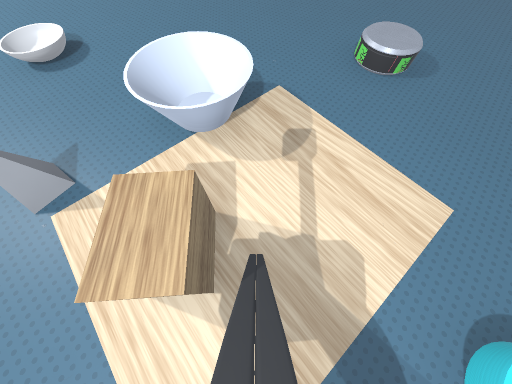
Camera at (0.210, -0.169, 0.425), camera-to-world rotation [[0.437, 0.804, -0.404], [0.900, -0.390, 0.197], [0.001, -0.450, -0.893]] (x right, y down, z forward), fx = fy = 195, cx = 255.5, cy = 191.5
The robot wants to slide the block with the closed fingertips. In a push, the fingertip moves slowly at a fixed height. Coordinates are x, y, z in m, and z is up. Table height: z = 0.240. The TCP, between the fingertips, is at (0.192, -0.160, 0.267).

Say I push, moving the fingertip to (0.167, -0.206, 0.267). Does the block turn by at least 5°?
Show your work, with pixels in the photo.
The push goes from (256, 260) to (188, 257).
In the photo, it goes mostly left.
The center of mass is at (169, 241). Projected to the push's height, it's at (175, 244).
The push's line passes below the center of mass.
Pushing left, below the center of mass, turns it clockwise.
Answer: Yes

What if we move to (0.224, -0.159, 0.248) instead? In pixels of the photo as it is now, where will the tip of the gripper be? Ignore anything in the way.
(274, 302)

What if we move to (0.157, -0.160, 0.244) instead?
(239, 228)

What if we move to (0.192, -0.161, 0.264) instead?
(254, 262)

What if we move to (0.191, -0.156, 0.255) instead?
(259, 259)
